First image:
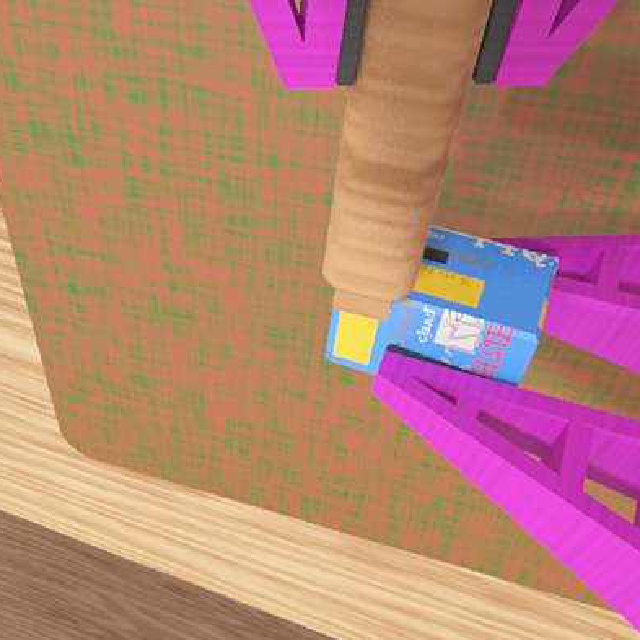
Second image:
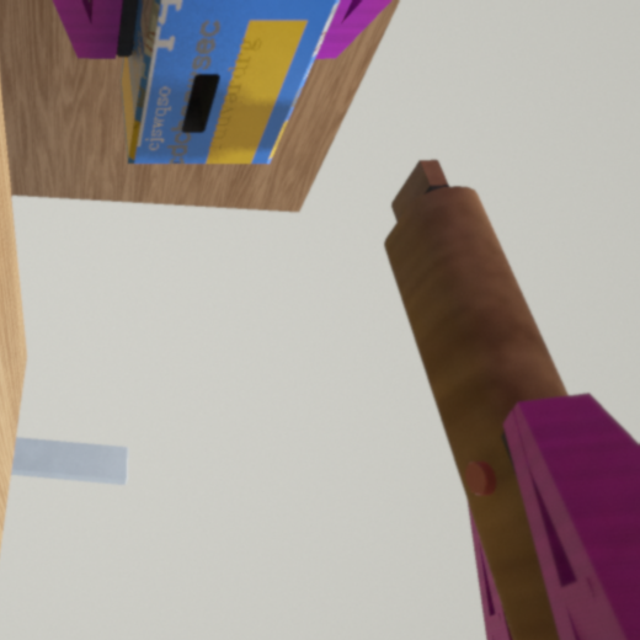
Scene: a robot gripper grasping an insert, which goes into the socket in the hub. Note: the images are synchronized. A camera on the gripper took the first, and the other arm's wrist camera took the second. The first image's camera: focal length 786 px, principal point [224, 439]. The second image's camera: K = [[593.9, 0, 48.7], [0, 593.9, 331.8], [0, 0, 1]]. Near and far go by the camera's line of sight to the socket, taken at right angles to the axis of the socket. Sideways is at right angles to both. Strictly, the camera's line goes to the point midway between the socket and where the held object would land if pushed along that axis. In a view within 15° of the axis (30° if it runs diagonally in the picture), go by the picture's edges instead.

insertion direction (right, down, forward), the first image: [0.00, 0.57, 0.82]
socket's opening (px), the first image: [421, 251]
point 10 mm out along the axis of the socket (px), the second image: [212, 173]

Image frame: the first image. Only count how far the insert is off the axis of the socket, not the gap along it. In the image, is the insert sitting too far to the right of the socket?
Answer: No

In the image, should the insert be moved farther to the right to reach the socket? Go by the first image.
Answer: Yes
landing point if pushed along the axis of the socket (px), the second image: [391, 130]

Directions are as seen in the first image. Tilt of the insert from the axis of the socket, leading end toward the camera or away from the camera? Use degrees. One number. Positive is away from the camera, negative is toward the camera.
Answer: -1
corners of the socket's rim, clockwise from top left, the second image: [194, 74], [221, 74], [204, 132], [180, 132]

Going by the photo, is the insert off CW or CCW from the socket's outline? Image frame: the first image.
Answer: It's off 3° CCW.

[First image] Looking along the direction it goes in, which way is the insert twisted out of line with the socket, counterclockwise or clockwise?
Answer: It's twisted 3° counterclockwise out of line.
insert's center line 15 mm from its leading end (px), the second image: [458, 301]

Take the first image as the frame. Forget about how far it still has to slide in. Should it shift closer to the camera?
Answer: No

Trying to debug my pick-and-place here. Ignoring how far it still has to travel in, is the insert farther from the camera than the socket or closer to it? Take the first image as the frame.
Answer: Closer
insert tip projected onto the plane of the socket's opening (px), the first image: [352, 354]
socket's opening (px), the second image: [200, 105]
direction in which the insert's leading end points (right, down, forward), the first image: [-0.01, 0.59, 0.81]
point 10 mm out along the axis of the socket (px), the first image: [437, 192]
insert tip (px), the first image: [361, 310]

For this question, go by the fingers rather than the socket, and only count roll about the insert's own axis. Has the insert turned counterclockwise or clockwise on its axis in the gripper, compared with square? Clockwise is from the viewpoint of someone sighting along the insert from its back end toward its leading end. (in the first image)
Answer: clockwise
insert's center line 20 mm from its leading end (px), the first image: [391, 164]
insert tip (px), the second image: [412, 182]
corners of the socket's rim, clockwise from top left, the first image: [398, 238], [450, 252], [445, 264], [393, 250]
